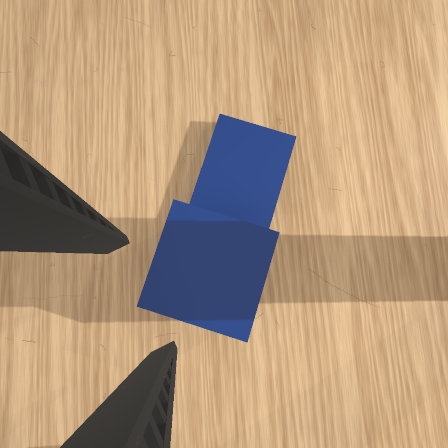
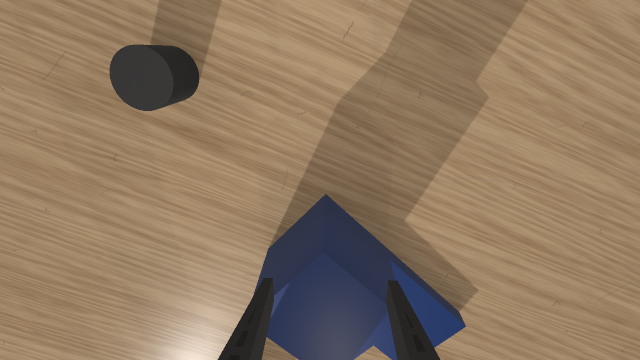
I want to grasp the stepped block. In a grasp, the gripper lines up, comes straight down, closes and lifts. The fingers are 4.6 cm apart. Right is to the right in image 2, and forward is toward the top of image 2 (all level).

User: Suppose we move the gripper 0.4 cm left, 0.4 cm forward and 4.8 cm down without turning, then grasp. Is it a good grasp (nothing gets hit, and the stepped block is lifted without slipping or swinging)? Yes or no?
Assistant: No

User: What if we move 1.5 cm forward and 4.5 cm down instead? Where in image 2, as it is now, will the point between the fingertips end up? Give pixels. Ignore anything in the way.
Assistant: (330, 207)

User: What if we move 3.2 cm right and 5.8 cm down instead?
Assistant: (387, 222)

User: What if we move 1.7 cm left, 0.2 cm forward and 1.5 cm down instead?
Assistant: (291, 263)

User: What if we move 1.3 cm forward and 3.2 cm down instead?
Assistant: (330, 223)

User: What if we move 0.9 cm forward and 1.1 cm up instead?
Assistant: (330, 290)

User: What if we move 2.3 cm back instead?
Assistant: (329, 334)

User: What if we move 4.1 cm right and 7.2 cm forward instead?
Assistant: (458, 113)

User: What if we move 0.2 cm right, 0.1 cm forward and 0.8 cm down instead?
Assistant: (334, 275)
